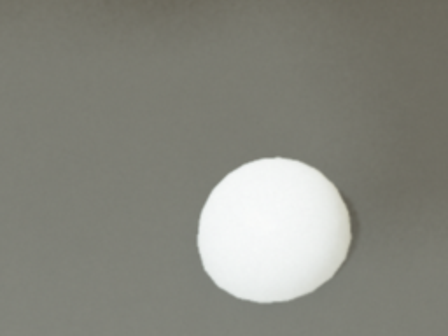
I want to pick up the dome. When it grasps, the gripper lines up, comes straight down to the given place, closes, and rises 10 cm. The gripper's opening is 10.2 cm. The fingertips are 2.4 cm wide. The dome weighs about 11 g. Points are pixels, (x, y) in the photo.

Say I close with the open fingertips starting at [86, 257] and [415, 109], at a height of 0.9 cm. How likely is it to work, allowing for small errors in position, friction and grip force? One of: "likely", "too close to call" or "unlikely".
too close to call
